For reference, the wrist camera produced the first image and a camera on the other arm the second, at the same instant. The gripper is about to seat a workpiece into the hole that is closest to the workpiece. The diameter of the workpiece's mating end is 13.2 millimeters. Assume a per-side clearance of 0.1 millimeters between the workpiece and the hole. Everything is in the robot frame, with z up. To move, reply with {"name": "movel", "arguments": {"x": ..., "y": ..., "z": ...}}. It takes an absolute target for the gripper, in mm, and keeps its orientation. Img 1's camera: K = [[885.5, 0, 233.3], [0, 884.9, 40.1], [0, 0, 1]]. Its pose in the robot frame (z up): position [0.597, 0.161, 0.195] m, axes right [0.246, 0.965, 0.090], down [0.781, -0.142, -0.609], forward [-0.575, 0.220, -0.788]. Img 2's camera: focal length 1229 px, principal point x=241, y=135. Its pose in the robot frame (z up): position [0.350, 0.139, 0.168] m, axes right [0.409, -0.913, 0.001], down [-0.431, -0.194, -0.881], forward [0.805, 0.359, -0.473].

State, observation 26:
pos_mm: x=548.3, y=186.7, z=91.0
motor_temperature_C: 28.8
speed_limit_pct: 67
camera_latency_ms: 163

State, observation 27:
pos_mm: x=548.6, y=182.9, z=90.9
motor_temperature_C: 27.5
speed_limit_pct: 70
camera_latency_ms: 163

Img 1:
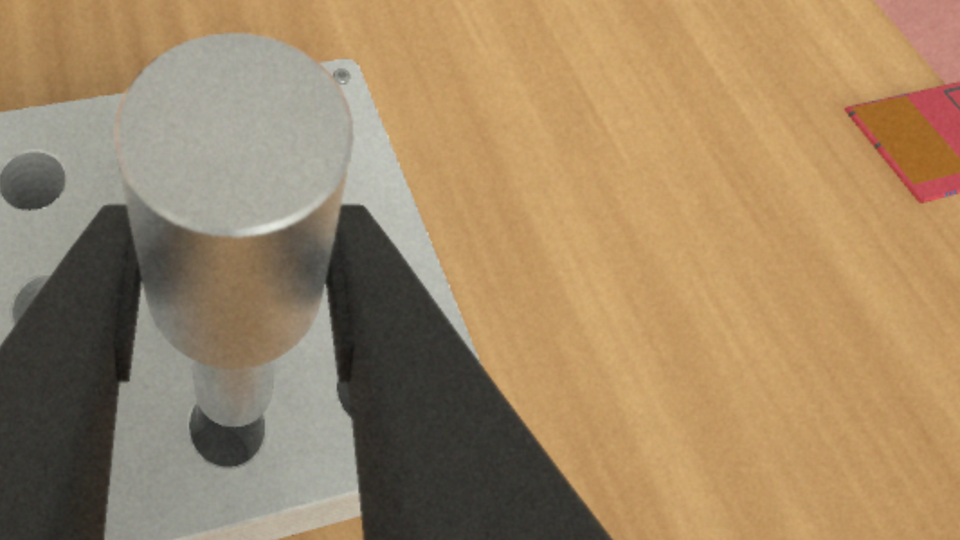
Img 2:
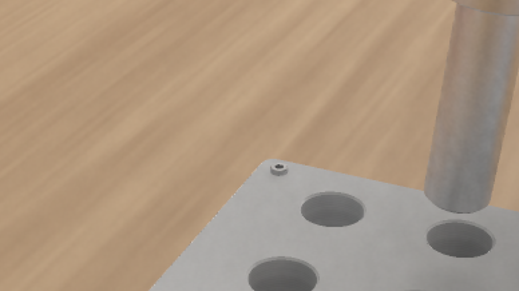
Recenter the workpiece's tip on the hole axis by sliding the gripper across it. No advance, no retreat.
{"name": "movel", "arguments": {"x": 551.7, "y": 182.0, "z": 90.9}}

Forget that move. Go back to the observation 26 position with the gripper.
{"name": "movel", "arguments": {"x": 548.3, "y": 186.7, "z": 91.0}}
